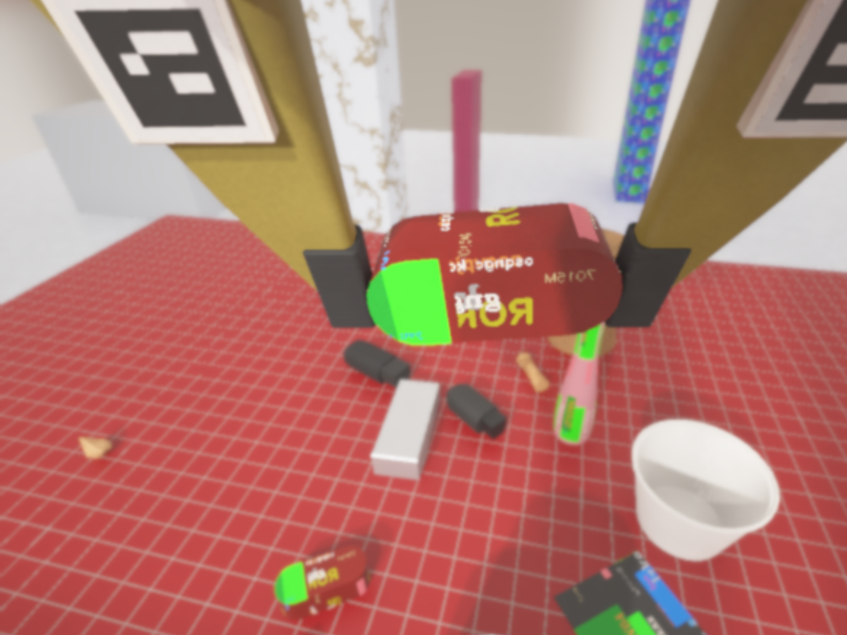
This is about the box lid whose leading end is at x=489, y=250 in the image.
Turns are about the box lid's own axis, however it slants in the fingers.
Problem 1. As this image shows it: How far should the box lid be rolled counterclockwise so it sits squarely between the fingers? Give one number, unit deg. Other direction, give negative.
-6
